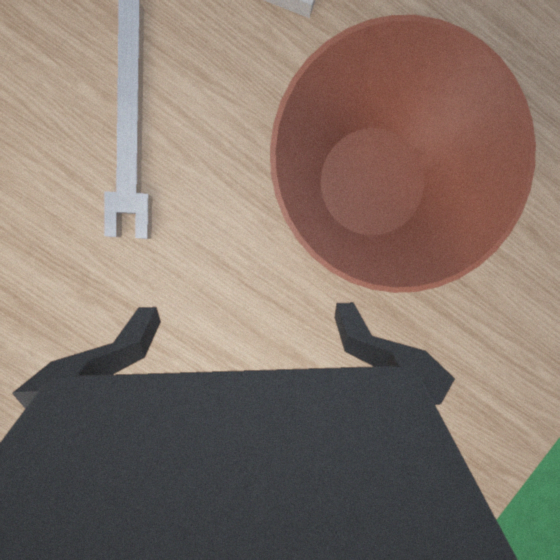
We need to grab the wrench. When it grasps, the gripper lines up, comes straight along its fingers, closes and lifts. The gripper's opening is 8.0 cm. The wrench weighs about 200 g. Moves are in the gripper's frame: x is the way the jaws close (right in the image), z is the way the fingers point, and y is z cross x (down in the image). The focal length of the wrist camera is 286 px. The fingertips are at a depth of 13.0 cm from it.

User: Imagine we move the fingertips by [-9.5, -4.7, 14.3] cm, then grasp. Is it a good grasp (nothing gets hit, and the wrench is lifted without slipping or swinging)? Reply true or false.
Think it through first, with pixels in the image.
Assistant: Open fingertips: [75, 145] and [181, 145]
Their height above the table: 0.6 cm
Way in: clear.
The fingers overlap it by 0.5 cm from their tips.
Width at the pads: 1.4 cm
Once gripped, the pads press on it head-on.
Weight: about 200 g
Center of mass: [129, 132]
The pads can hold that.
Answer: true

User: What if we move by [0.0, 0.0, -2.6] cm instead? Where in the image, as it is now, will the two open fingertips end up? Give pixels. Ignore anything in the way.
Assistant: [138, 359] and [348, 353]

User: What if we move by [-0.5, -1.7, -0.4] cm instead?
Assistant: [133, 288] and [329, 284]

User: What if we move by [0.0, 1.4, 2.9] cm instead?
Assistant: [180, 298] and [322, 295]

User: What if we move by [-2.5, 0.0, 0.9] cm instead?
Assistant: [112, 303] and [280, 299]
